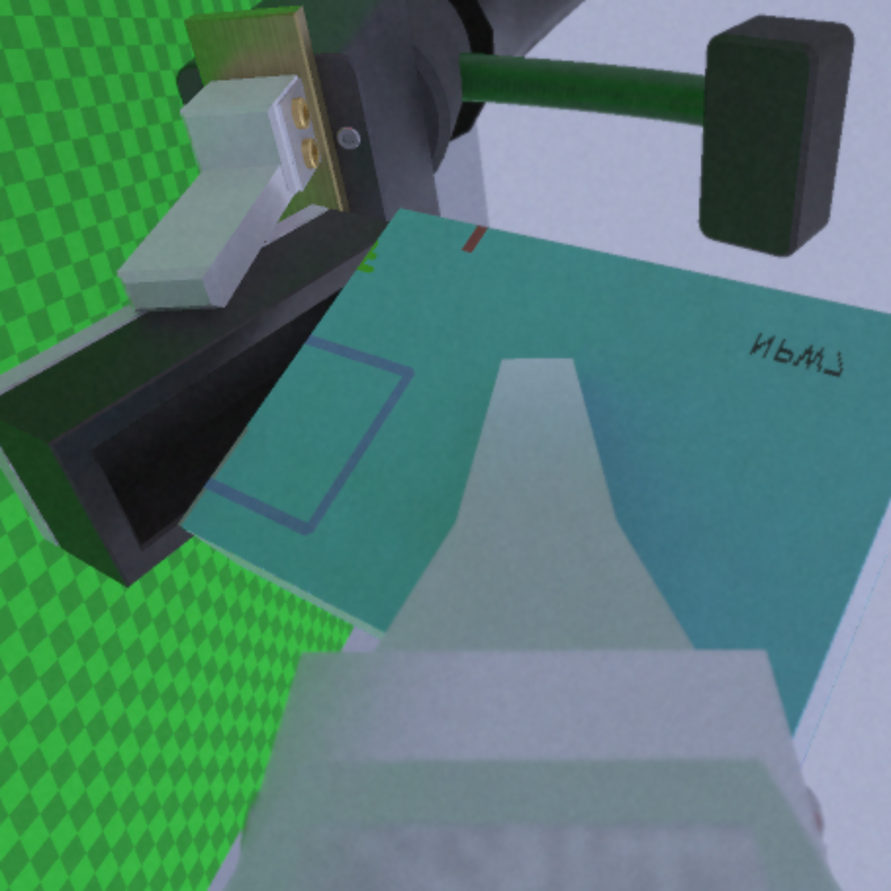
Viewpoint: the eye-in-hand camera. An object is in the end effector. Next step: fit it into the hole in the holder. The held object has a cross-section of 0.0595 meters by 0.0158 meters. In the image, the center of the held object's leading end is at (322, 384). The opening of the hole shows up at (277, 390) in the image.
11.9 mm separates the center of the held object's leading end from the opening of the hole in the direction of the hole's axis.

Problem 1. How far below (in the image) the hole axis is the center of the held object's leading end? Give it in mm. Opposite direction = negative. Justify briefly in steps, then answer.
Leading end at (322, 384), hole at (277, 390)
Gap along the axis ≈ 11.9 mm
Pushed straight in, it lands at (270, 365)
Its miss has a component of 20.9 px up in the image
Scale that way ≈ 6.07 px/mm
Offset = 20.9 / 6.07 = 3.4 mm
Answer: -3.4
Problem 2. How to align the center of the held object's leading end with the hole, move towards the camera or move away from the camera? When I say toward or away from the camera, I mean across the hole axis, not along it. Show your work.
Leading end at (322, 384), hole at (277, 390)
Gap along the axis ≈ 11.9 mm
Pushed straight in, it lands at (270, 365)
Its miss has a component of 15.5 px towards the camera
Scale that way ≈ 4.52 px/mm
Offset = 15.5 / 4.52 = 3.4 mm
Answer: Away
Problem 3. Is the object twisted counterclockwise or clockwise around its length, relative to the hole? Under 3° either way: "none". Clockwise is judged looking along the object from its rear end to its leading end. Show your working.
Across its leading end, its midline runs from (211, 546) to (419, 241)
Matched to the hole, that would run from (169, 496) to (440, 298)
So it's rolled about 24° counterclockwise
Answer: Counterclockwise
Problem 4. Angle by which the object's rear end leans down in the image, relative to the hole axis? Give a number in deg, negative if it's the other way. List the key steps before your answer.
Leading end at (322, 384)
50 mm back along its center line: (597, 482)
If it were straight, that would be at (597, 482)
The difference has a component of 0.0 px up in the image
At about 7.68 px/mm, that's 0.0 / 7.68 = 0.0 mm
Its rear end leans asin(0.0 / 50) = 0° that way
Answer: 0
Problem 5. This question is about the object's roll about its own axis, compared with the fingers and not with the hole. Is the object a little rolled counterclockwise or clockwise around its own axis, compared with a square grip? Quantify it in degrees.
31° counterclockwise
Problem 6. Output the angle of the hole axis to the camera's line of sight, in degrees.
45
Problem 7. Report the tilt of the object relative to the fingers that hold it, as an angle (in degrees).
56
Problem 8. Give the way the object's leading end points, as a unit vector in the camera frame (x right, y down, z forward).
[-0.83, -0.29, 0.47]
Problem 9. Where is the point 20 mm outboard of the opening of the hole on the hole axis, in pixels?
(366, 423)
